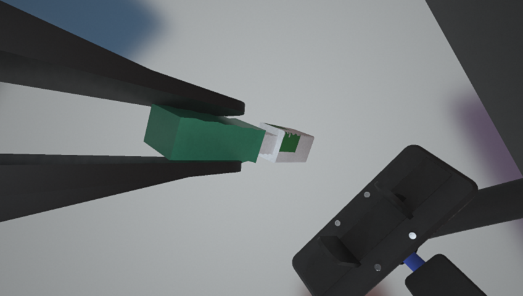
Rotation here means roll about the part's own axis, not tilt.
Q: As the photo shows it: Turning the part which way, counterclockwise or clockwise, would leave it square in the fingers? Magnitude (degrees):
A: counterclockwise, 17°

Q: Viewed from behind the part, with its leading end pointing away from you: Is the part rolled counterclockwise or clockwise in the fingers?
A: clockwise
